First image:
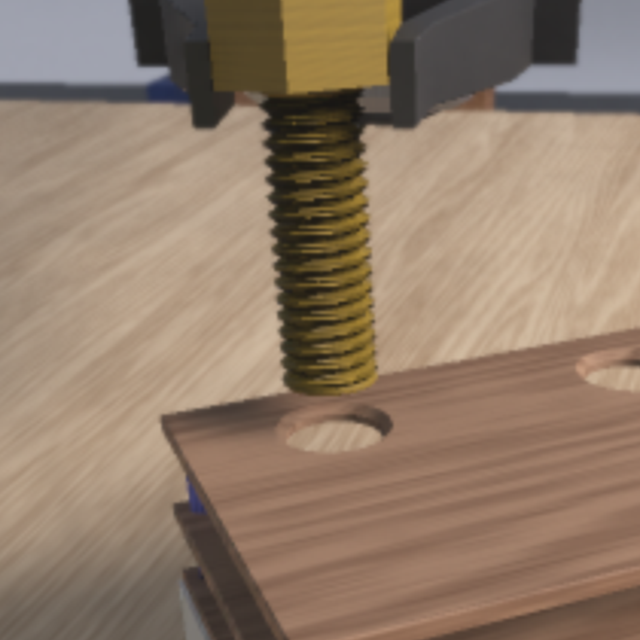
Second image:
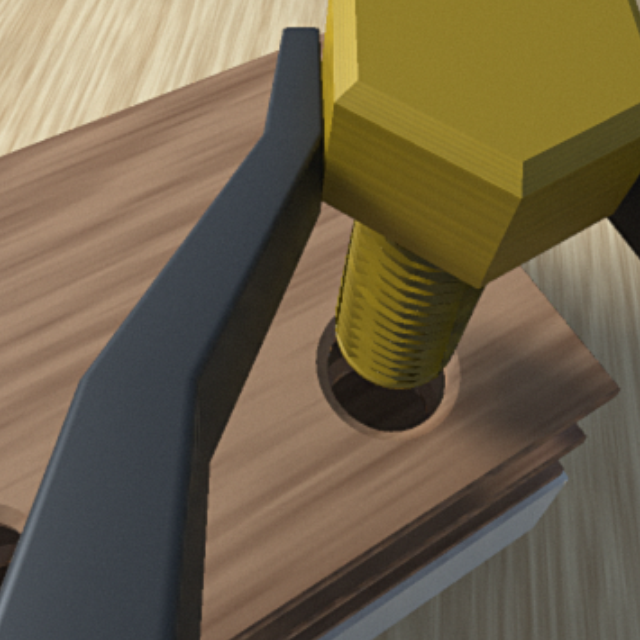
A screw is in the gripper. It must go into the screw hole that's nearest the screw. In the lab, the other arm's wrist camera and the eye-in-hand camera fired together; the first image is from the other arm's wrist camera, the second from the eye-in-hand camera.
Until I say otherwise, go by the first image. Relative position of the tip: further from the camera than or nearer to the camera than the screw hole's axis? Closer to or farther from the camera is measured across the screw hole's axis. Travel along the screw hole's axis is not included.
Nearer
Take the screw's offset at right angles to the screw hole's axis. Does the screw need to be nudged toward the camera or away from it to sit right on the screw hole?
Away from it
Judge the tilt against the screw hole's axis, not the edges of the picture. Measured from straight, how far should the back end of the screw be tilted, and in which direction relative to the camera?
4°, toward the camera
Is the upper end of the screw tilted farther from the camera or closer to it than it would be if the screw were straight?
farther
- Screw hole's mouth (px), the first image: (334, 426)
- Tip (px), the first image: (330, 381)
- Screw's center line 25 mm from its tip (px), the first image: (322, 257)
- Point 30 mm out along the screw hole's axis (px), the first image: (326, 285)
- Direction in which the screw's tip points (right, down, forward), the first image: [0.05, 0.87, 0.49]
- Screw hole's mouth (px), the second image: (387, 364)
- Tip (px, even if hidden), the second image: (393, 328)
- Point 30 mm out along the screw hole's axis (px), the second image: (407, 275)
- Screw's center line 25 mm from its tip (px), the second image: (416, 259)
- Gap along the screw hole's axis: 10.5 mm
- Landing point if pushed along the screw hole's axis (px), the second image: (387, 356)
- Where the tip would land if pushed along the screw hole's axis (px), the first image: (333, 428)
